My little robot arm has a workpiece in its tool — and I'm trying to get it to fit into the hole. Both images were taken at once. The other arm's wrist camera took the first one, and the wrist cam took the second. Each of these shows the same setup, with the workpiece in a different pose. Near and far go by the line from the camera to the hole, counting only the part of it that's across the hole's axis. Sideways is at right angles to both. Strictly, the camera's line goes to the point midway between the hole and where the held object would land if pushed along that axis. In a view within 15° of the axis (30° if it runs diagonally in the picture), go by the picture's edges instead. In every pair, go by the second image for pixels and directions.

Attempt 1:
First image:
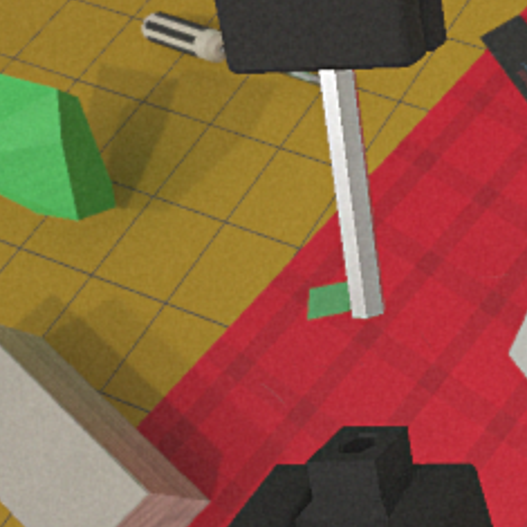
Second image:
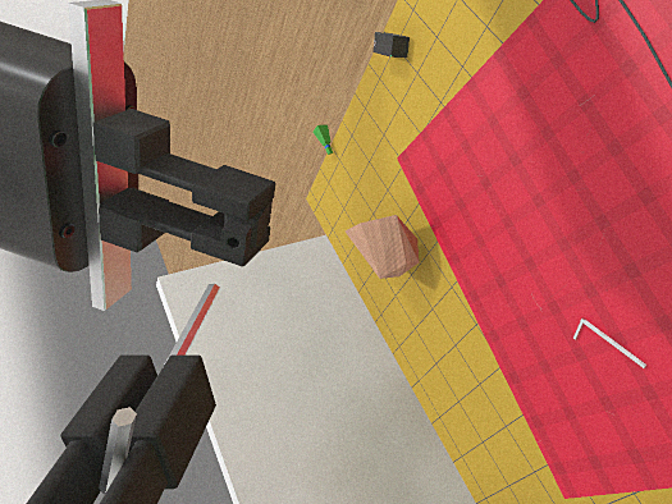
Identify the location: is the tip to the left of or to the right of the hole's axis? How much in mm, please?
right, 2.0 mm

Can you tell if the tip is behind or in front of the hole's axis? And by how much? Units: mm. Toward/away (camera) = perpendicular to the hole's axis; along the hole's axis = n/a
behind, 2.7 mm

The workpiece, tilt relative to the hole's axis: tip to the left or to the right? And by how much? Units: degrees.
left, 2°

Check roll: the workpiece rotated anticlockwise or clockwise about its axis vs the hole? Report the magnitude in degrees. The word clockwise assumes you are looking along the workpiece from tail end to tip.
clockwise, 9°
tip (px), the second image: (213, 287)

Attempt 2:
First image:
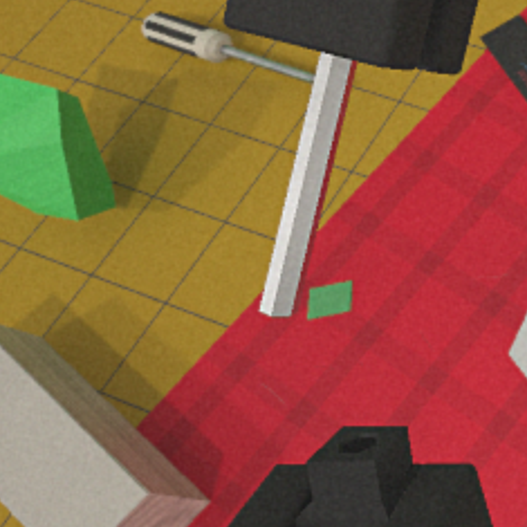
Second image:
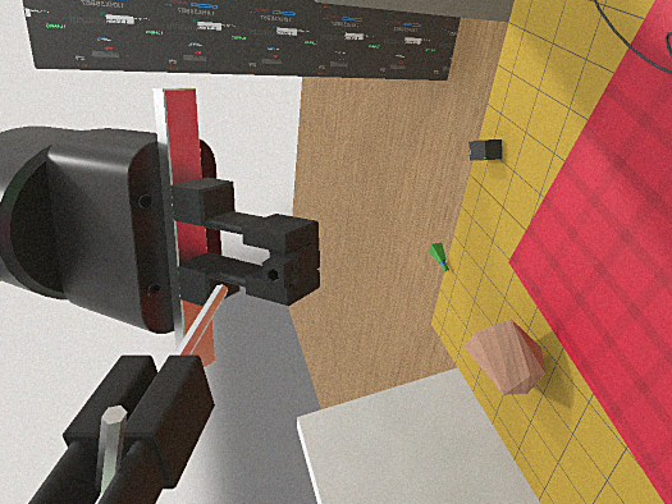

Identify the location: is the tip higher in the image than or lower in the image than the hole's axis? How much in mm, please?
higher, 5.4 mm

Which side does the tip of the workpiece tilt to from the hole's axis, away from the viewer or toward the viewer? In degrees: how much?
away, 1°

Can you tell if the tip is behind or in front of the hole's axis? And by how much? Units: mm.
behind, 1.2 mm

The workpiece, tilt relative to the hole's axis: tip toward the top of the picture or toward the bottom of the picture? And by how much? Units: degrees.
up, 19°
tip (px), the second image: (222, 288)

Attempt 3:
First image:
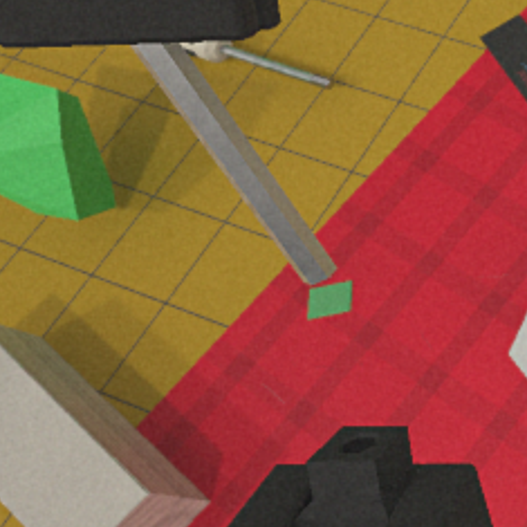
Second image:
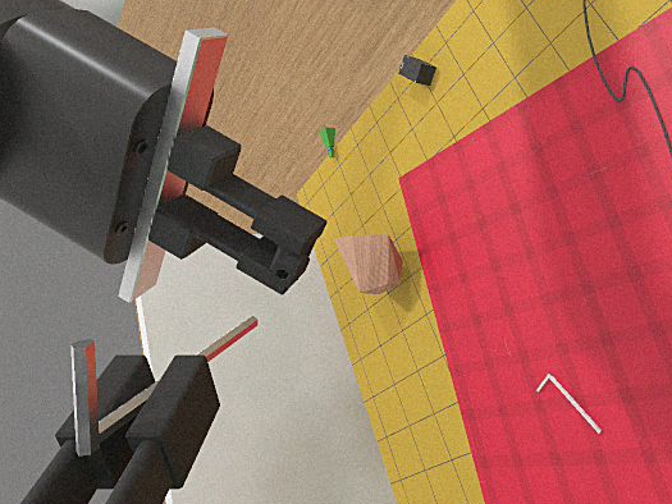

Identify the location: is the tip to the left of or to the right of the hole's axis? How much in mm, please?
left, 1.1 mm

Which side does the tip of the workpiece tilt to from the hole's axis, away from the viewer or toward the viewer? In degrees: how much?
away, 12°

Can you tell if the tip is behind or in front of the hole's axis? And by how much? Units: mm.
in front, 0.1 mm

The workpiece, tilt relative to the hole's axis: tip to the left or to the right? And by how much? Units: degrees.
right, 18°
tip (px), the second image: (253, 321)

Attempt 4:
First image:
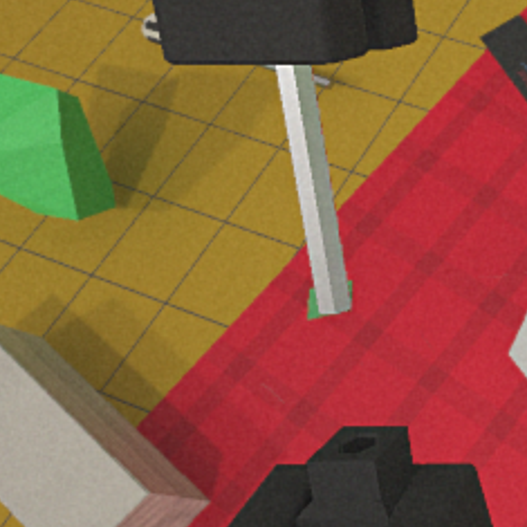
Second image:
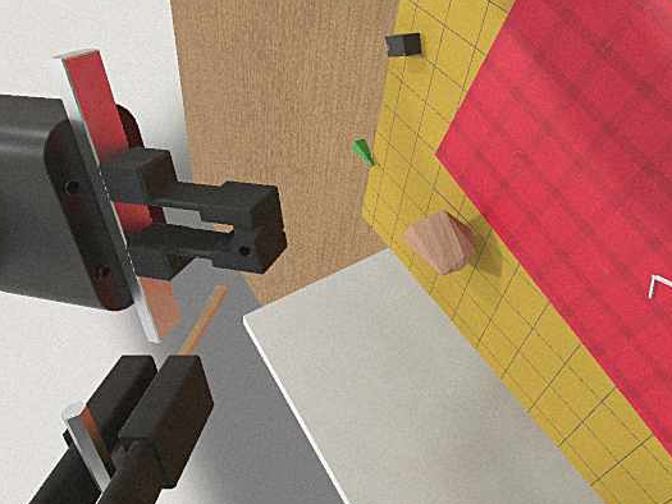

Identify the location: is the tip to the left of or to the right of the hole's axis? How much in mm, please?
0.0 mm

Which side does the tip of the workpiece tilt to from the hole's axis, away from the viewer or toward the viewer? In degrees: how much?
0°

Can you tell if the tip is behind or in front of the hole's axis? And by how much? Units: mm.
0.0 mm

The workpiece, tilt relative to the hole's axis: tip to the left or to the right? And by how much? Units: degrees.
0°
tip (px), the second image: (222, 288)
